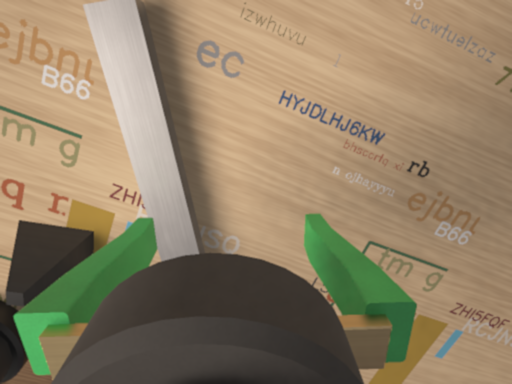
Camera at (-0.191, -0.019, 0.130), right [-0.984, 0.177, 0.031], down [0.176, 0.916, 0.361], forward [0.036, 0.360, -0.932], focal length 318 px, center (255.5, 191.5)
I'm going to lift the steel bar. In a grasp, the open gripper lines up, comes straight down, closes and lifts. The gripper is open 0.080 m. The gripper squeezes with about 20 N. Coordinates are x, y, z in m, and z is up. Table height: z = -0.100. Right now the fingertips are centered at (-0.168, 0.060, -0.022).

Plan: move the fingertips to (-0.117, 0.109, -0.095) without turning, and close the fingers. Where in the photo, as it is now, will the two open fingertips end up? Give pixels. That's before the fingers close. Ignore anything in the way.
(135, 254) and (234, 251)

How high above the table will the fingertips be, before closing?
0.005 m

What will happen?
It swings in the fingers, since they grip too far from its center of mass.
